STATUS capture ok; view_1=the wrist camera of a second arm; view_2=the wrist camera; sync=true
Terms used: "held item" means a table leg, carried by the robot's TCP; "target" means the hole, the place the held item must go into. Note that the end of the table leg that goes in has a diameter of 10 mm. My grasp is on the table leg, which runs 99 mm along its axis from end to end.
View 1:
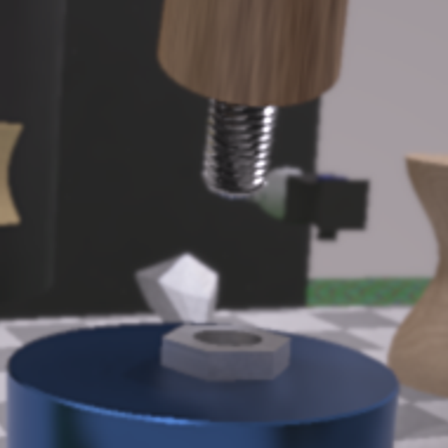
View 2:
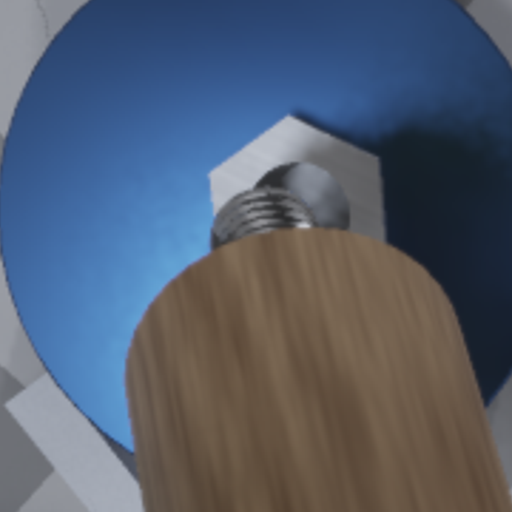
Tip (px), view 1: [234, 180]
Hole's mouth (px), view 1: [227, 337]
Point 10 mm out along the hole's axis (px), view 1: [231, 275]
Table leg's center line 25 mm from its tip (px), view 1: [252, 39]
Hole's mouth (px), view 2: [298, 215]
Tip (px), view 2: [264, 233]
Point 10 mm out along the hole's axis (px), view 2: [286, 220]
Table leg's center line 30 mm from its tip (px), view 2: [312, 442]
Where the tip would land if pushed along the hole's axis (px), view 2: [296, 219]
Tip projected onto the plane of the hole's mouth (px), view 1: [225, 337]

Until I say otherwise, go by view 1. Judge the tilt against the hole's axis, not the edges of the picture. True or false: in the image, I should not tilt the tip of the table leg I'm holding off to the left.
True

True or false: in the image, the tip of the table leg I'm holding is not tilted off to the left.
False

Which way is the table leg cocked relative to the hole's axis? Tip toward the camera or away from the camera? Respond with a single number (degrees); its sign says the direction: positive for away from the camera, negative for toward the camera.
30

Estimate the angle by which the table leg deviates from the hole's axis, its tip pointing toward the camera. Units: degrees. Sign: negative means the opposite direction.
-30

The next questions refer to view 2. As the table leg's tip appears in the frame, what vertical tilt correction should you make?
Tip tilted down

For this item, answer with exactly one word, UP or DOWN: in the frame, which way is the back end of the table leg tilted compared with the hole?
DOWN
